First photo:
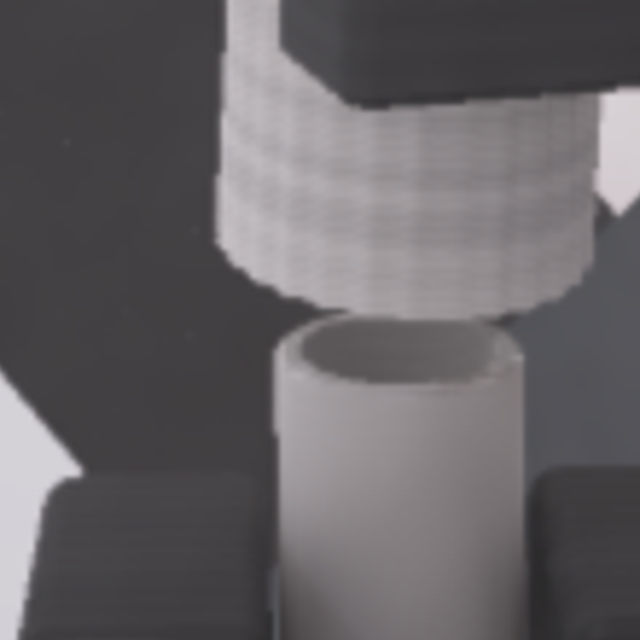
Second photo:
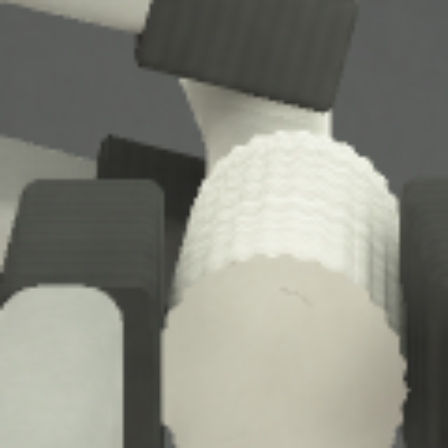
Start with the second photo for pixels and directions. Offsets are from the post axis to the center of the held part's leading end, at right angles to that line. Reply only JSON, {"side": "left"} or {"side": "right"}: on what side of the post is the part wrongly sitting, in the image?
{"side": "right"}
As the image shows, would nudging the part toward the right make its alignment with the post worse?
Yes
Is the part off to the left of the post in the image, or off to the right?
It's off to the right.
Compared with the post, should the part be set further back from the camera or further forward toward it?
Further forward
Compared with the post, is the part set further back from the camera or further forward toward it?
Further back
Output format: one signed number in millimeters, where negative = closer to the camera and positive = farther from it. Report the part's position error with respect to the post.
0.9
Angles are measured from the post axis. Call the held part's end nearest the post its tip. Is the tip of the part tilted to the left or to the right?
The tip is tilted to the right.
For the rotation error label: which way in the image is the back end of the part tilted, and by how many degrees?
Left, 6.5°
